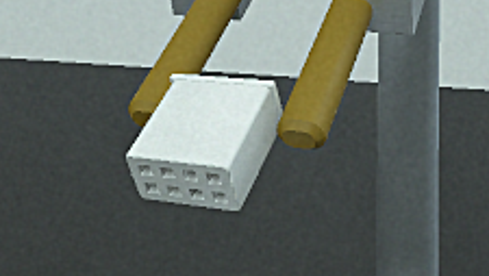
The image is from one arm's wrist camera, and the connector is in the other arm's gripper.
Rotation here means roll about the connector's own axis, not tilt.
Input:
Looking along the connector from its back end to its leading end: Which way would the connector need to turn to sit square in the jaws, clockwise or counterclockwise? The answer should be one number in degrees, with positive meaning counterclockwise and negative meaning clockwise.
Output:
4
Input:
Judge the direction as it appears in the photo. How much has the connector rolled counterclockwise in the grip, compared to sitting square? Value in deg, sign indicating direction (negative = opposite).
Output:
4
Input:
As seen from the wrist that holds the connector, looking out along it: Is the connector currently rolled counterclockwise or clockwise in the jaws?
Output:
Clockwise
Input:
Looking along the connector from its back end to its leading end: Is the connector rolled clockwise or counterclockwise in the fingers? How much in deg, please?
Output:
Clockwise, 4°
